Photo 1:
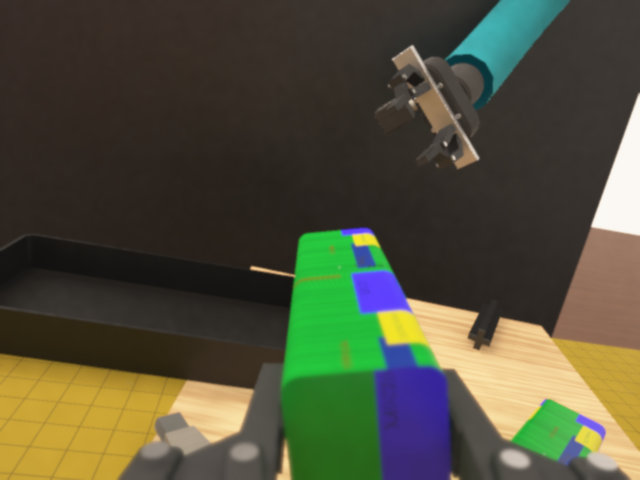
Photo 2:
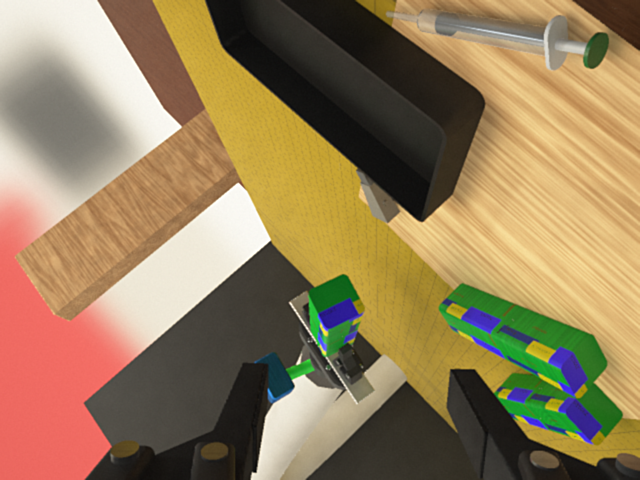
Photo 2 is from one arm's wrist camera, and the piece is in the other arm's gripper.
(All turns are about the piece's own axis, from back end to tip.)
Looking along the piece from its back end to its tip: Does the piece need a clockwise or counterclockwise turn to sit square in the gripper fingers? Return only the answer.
Clockwise
